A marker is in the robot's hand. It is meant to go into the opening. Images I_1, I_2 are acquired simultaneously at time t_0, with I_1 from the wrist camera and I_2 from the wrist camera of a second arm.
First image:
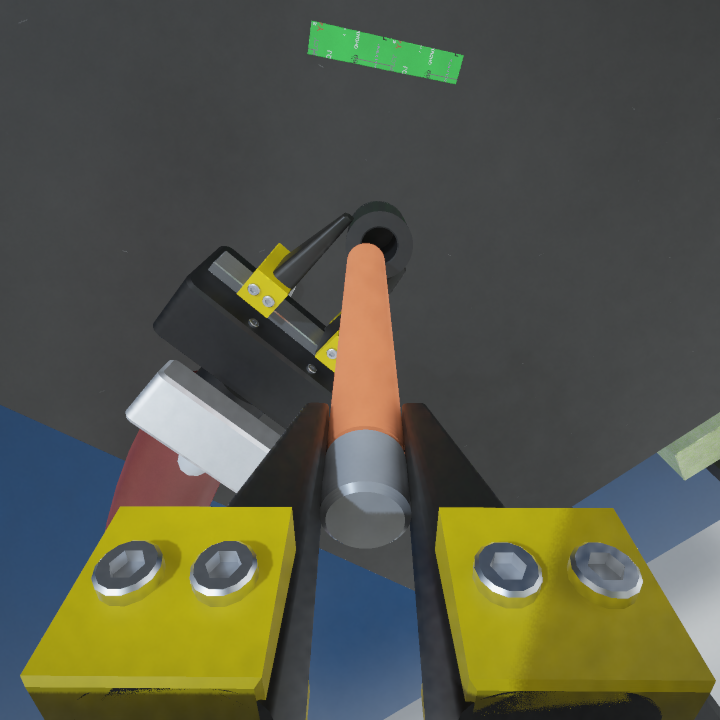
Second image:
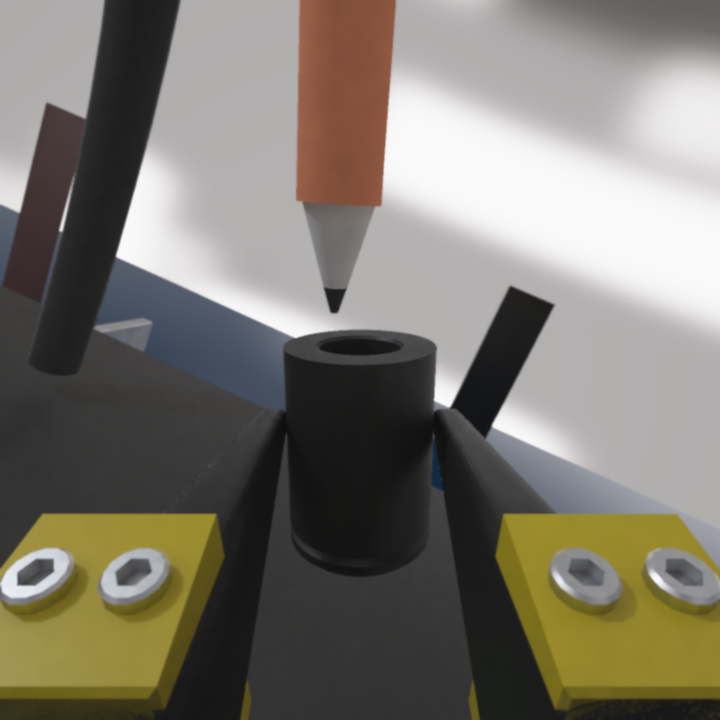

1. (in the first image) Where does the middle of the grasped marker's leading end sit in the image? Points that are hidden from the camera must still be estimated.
(365, 247)
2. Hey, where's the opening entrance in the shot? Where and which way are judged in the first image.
(379, 246)
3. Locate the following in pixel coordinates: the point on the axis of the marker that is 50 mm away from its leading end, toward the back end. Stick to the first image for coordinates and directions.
(365, 295)
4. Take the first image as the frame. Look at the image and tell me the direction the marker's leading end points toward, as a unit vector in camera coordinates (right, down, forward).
[0.01, -0.49, 0.87]
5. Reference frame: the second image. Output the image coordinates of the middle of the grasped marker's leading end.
(334, 312)
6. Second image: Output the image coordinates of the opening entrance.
(360, 344)
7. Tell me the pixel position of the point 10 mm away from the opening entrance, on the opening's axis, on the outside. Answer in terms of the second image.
(360, 288)
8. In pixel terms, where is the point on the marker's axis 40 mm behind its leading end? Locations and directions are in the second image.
(346, 40)
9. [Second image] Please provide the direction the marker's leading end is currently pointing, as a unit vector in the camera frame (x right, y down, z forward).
[-0.06, 0.94, 0.32]
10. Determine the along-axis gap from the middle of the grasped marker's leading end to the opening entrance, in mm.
6.3 mm
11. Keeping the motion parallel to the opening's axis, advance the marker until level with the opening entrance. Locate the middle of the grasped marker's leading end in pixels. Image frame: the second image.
(334, 348)
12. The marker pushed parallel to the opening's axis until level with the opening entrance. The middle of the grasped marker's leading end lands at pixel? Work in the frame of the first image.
(365, 244)
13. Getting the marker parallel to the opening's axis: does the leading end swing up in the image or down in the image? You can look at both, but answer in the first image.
down
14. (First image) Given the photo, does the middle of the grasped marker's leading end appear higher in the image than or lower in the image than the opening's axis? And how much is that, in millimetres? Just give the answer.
higher, 0.6 mm
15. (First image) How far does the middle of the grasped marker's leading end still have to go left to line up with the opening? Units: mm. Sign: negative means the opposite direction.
-5.4
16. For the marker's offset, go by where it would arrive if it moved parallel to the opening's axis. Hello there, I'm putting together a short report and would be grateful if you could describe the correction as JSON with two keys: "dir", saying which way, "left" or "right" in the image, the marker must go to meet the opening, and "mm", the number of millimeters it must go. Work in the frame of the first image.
{"dir": "right", "mm": 5.4}
